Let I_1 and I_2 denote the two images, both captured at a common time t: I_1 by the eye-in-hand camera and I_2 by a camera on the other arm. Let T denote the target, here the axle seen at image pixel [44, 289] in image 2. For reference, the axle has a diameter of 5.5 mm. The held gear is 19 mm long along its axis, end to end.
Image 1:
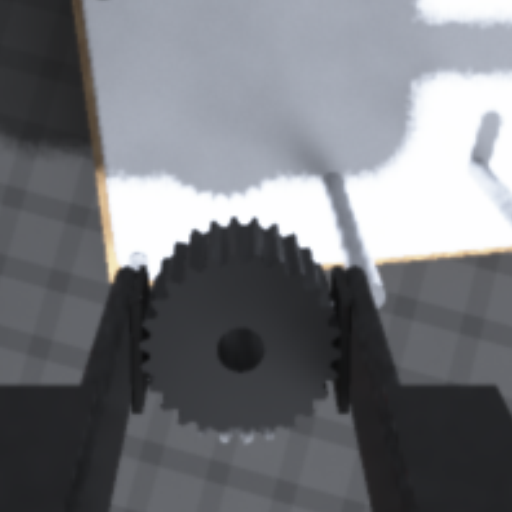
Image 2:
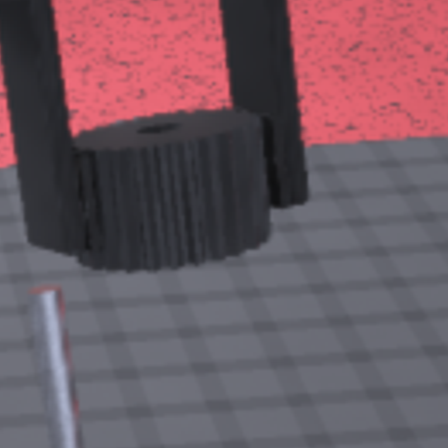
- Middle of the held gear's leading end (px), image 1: (240, 301)
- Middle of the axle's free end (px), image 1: (369, 296)
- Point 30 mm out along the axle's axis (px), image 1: (397, 385)
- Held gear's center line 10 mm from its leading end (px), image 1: (240, 326)
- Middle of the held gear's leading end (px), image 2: (173, 247)
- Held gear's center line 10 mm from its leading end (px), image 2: (166, 184)
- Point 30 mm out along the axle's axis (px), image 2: (16, 94)
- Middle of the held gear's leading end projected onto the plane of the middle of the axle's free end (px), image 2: (175, 259)
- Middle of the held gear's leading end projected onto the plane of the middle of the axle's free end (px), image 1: (240, 296)
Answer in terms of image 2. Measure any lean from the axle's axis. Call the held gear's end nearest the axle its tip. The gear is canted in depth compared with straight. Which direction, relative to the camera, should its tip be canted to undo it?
Toward the camera
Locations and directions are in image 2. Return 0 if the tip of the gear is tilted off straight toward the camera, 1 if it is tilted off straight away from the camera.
1
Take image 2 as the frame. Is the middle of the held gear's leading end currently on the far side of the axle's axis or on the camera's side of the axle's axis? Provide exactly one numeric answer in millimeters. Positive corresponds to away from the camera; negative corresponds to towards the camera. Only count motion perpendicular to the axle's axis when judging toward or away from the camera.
+8.1
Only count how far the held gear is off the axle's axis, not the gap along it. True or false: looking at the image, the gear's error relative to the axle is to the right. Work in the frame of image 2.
True
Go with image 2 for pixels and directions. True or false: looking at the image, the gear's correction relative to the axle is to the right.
False
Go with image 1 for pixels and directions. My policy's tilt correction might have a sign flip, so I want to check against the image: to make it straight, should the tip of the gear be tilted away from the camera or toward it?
The tip should be tilted toward the camera.
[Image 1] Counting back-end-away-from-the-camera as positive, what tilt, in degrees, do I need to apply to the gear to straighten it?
1.6 degrees
